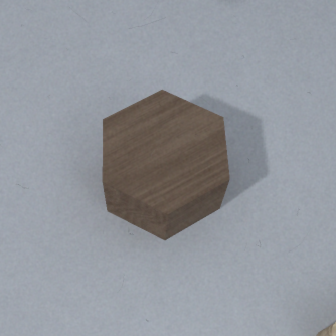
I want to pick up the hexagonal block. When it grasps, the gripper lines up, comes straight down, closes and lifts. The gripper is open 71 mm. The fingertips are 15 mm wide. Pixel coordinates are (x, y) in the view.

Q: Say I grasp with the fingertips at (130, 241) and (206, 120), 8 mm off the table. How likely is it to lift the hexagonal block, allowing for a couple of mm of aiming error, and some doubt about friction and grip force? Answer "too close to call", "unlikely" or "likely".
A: likely
